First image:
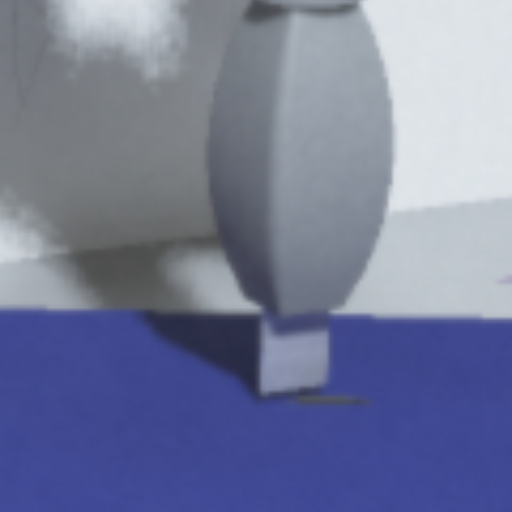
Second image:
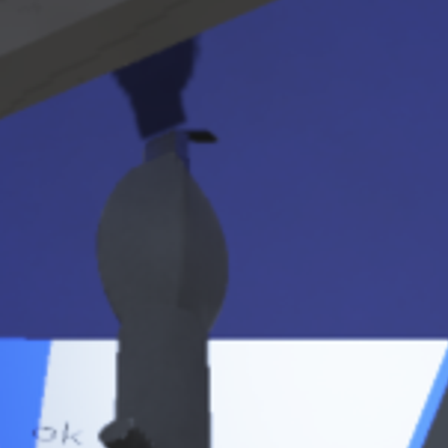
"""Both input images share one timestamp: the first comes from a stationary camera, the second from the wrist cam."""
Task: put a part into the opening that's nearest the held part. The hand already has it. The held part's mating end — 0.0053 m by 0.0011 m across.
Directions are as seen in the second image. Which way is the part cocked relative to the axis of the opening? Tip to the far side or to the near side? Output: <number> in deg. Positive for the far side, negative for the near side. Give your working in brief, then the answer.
If it were straight, the part would be seen about 39° from end-on
It's seen about 39° from end-on
Its tail end leans 39 - 39 = 0°
So: 0
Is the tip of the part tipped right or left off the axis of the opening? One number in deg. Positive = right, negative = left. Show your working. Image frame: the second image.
Tip at (163, 139)
30 mm back along its center line: (163, 362)
If it were straight, that would be at (161, 363)
The difference has a component of 1.4 px right
At about 11.69 px/mm, that's 1.4 / 11.69 = 0.1 mm
Its tail end leans asin(0.1 / 30) = 0° that way
So: 0
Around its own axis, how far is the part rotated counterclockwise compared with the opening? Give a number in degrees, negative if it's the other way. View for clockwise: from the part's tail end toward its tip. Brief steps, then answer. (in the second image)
Across its tip, its midline runs from (140, 148) to (185, 129)
Matched to the opening, that would run from (137, 139) to (188, 139)
So it's rolled about 29° counterclockwise
So: +29
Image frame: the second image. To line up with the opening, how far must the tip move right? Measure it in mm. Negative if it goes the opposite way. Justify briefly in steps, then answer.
Tip at (163, 139), opening at (189, 136)
Gap along the axis ≈ 0.8 mm
Pushed straight in, it lands at (163, 134)
Its miss has a component of 26.8 px left
Scale that way ≈ 9.88 px/mm
Offset = 26.8 / 9.88 = 2.7 mm
So: +2.7
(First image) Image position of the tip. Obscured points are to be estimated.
(289, 387)
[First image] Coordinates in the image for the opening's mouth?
(329, 400)
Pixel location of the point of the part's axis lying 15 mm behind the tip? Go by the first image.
(299, 171)
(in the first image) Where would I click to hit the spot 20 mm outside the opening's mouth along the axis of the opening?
(342, 111)
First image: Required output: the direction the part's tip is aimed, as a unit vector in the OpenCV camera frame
[0.00, 0.95, 0.31]
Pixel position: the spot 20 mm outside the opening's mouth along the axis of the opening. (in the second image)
(191, 275)
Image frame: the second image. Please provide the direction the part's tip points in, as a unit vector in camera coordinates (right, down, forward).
[0.00, -0.65, 0.76]
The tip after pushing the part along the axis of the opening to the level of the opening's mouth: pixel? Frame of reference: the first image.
(288, 398)
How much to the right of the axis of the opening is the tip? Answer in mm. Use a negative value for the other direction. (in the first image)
-2.7
